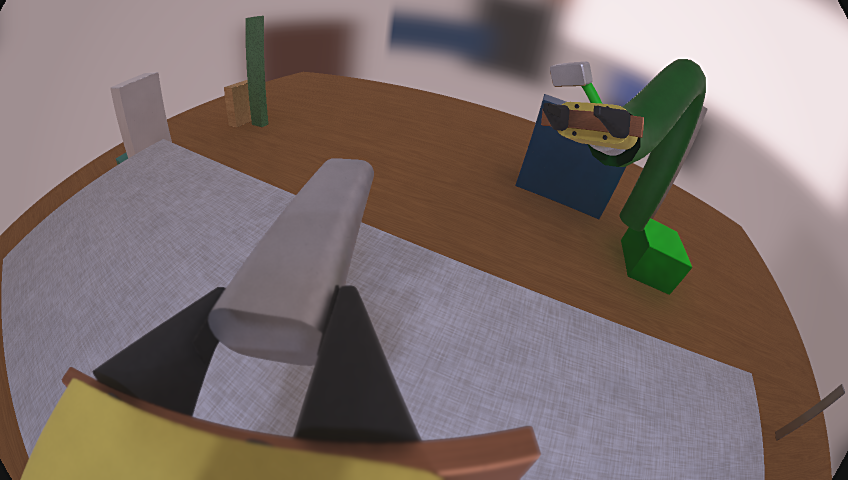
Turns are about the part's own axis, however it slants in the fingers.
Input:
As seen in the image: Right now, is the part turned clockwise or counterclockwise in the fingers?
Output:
Clockwise

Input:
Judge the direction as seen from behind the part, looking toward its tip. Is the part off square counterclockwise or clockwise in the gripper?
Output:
Clockwise

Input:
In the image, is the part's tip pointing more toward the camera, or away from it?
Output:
Away
